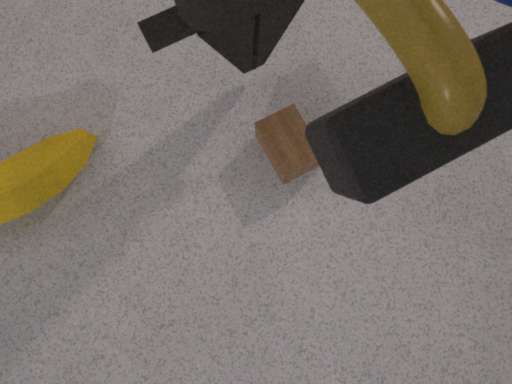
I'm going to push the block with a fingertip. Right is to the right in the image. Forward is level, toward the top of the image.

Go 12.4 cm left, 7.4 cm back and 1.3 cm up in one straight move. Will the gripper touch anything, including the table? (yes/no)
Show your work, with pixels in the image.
Path of the gripper's tip: [252, 67] to [28, 174]
Height above the table: 0.9 cm to 2.2 cm
After 10.9 cm, a finger hits the banana at [75, 147].
Answer: yes
